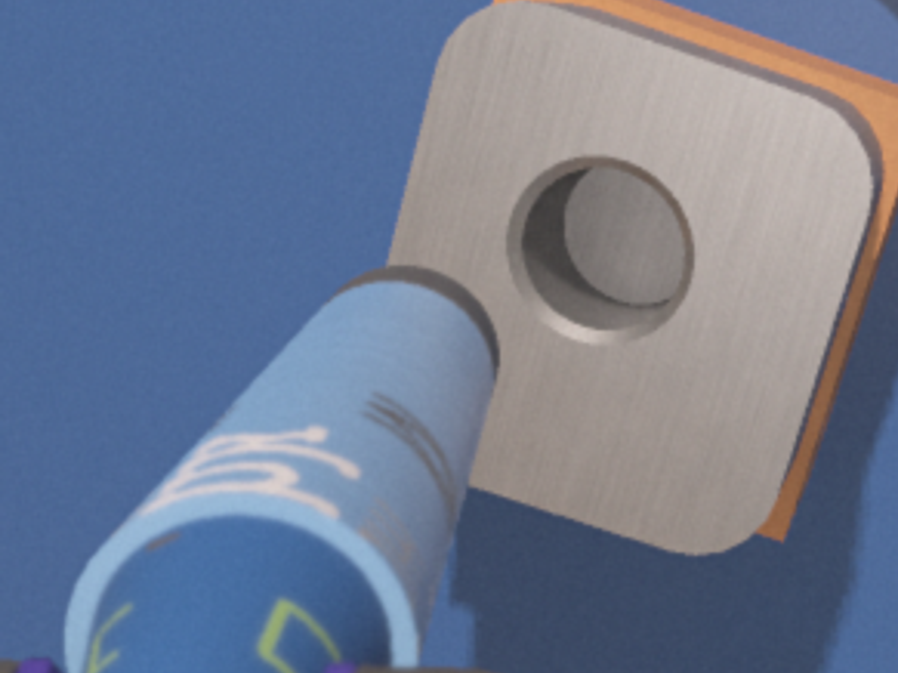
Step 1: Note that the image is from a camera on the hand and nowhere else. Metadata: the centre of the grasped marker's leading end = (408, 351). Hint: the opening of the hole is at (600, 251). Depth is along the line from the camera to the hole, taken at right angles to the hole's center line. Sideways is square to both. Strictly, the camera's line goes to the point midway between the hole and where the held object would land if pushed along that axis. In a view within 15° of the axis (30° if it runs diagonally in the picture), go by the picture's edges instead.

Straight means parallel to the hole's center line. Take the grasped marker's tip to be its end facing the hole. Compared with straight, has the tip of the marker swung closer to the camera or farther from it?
farther
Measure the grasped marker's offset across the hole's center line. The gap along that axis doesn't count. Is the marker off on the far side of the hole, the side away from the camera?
Yes
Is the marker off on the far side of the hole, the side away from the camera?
Yes
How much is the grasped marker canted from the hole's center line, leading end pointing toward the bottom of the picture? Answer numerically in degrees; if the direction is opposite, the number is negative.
-6
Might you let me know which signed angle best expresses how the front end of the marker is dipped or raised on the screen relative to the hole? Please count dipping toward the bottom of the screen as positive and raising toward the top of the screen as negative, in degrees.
-6°
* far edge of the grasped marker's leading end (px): (341, 391)
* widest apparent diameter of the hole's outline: 169 px
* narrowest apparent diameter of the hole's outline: 157 px
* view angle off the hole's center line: 15 deg
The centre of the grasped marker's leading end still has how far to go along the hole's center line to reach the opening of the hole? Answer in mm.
Hard to tell when looking along the axis: roughly 24 to 46 mm. A side view would settle it.
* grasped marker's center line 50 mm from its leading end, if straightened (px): (165, 485)
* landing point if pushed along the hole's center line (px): (527, 286)
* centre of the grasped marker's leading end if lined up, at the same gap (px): (499, 308)
